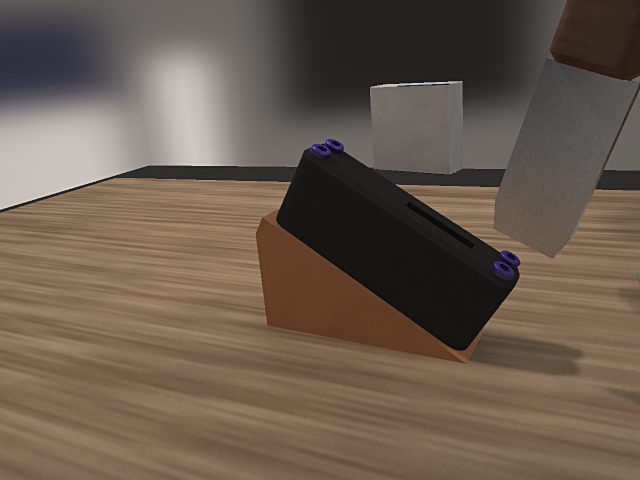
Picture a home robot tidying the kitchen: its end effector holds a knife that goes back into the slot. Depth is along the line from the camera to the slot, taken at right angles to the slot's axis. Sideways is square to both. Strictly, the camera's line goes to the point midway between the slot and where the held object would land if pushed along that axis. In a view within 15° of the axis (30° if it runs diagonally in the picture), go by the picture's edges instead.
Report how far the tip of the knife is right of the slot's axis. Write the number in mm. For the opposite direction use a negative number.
22.0
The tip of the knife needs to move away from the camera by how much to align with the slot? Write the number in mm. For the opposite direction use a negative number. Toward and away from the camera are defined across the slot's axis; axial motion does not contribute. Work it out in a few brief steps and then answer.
Tip at (522, 242), slot at (439, 224)
Gap along the axis ≈ 15.2 mm
Pushed straight in, it lands at (491, 284)
Its miss has a component of 23.0 px closer to the camera
Scale that way ≈ 1.46 px/mm
Offset = 23.0 / 1.46 = 15.8 mm
=> 15.8
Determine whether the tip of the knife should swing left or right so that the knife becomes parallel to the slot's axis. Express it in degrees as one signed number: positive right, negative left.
-13
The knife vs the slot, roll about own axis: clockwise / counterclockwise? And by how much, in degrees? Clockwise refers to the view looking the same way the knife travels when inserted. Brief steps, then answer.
Across its tip, its midline runs from (494, 228) to (552, 258)
Matched to the slot, that would run from (490, 230) to (555, 255)
So it's rolled about 17° clockwise
=> 17 degrees clockwise
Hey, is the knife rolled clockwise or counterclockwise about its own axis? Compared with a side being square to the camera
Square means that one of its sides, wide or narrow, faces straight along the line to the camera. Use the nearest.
clockwise
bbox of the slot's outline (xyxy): [404, 201, 475, 248]
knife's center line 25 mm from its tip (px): (558, 153)
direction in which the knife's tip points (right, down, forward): [-0.18, 0.87, 0.45]
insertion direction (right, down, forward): [-0.37, 0.77, 0.52]
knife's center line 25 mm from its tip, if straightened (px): (581, 163)
